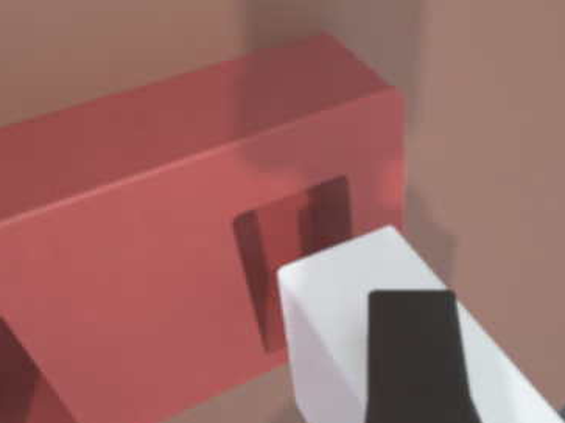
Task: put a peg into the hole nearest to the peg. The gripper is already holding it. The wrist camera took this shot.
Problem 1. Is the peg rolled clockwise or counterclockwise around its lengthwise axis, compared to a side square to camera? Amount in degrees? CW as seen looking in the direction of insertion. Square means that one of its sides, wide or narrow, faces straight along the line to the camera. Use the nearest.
Clockwise, 19°

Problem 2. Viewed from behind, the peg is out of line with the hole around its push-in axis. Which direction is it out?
Clockwise

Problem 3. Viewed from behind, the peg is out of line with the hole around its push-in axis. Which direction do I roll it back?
Counterclockwise

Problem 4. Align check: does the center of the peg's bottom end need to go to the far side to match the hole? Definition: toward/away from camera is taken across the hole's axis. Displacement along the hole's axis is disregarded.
No

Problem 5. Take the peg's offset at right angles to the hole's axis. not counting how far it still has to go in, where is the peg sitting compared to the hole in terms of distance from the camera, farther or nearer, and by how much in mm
farther, 0.8 mm

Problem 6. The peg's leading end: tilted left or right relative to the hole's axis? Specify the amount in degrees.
0°

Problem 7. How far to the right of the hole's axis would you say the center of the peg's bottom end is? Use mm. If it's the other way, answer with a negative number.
0.7

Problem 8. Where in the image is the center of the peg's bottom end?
(339, 318)

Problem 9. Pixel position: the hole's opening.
(303, 272)

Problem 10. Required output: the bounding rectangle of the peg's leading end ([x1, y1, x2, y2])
[280, 226, 386, 397]

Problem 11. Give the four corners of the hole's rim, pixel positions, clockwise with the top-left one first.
(229, 217), (347, 172), (358, 313), (265, 356)

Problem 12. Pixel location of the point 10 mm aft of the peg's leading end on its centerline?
(363, 355)

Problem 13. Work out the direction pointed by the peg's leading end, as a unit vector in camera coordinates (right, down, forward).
[-0.49, -0.60, 0.63]

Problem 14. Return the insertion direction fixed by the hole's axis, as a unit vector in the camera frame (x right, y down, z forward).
[-0.49, -0.60, 0.63]

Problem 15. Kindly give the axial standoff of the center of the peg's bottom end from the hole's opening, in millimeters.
14.4 mm

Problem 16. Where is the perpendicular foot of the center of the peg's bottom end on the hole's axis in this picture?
(334, 318)

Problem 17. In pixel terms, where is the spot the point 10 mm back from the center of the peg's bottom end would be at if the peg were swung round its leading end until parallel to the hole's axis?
(363, 355)

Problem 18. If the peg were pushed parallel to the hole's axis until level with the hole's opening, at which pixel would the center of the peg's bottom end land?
(307, 272)
